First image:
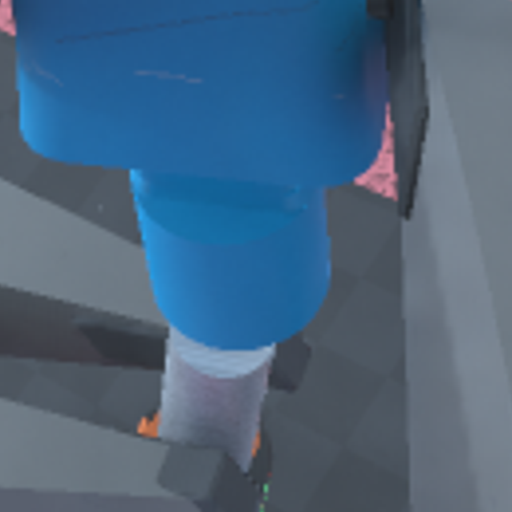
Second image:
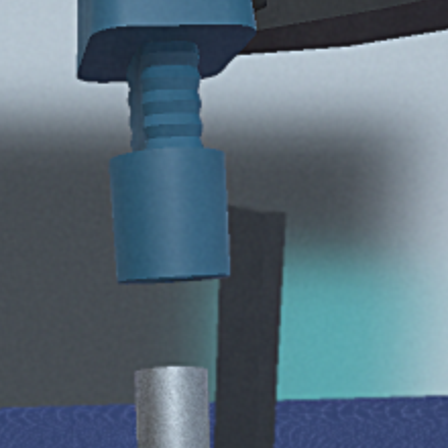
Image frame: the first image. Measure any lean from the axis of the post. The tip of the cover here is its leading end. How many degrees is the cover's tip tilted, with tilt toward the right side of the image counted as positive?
10°

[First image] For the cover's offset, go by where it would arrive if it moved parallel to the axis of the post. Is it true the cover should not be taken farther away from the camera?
No

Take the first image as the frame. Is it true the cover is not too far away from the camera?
Yes

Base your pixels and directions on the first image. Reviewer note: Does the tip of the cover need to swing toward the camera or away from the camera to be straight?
The tip needs to swing 3° away from the camera.

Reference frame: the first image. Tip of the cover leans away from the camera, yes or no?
No

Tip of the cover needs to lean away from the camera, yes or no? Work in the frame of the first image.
Yes

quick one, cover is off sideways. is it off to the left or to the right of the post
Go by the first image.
to the right
